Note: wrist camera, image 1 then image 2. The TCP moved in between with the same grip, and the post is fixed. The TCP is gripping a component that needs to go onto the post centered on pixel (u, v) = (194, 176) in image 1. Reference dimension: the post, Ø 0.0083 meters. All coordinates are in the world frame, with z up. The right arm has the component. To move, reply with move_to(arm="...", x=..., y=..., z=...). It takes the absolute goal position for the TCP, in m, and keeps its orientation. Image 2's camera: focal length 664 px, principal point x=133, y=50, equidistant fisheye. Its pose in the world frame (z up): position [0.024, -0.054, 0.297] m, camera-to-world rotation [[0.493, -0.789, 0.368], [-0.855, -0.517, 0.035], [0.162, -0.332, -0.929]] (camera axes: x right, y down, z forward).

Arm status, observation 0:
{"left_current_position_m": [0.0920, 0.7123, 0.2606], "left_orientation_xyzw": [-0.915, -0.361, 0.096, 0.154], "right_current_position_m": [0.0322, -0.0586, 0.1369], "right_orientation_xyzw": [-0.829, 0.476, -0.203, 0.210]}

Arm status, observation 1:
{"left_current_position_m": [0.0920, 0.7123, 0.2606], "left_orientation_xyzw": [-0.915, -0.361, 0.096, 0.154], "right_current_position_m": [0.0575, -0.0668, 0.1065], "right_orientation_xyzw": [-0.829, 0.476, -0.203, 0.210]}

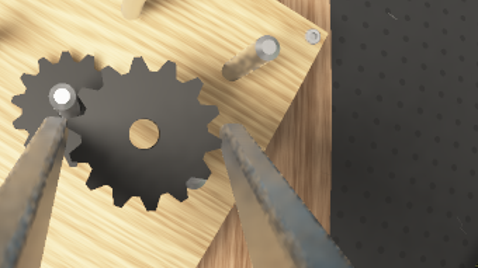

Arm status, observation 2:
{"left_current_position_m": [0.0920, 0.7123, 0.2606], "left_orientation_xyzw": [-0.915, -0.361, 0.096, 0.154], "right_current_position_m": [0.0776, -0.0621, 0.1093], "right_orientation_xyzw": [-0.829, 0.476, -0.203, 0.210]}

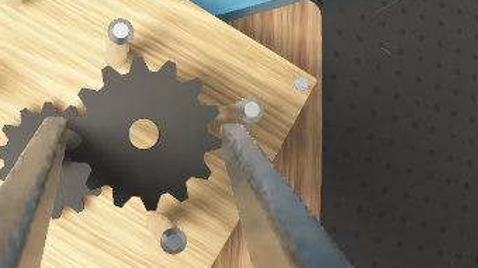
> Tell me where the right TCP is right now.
[0.0776, -0.0621, 0.1093]

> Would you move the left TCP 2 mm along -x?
move_to(arm="left", x=0.0900, y=0.7123, z=0.2606)
